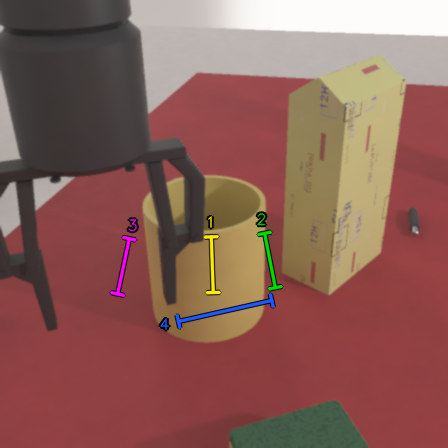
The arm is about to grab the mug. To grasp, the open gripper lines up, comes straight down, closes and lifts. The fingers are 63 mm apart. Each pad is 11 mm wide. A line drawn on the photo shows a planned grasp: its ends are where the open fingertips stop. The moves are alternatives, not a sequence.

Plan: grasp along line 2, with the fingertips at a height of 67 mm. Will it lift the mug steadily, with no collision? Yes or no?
No

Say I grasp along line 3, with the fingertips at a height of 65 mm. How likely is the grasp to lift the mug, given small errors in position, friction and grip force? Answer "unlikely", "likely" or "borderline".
unlikely

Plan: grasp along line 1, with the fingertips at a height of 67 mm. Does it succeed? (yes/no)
yes
